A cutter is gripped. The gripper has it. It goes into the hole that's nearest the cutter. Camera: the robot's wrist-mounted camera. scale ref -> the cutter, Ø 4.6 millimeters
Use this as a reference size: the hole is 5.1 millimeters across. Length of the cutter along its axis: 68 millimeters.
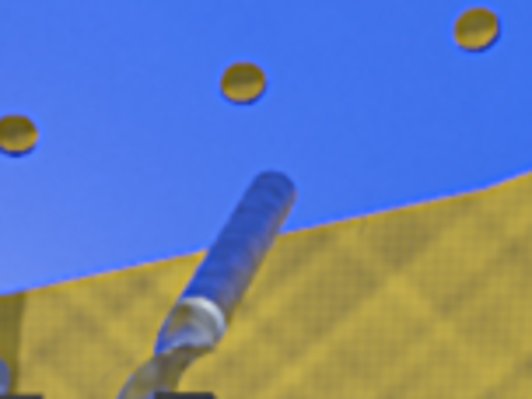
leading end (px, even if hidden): (274, 191)
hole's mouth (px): (243, 83)
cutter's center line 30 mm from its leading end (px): (196, 323)
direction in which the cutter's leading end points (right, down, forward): [0.31, -0.29, 0.91]
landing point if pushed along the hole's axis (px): (256, 122)
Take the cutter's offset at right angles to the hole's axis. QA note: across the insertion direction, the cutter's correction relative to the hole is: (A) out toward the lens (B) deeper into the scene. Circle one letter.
A
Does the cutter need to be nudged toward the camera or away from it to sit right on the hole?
Toward it
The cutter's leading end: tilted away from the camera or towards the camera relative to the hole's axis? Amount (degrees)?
away, 5 deg
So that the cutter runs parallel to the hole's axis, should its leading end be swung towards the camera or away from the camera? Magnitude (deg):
towards, 5 deg
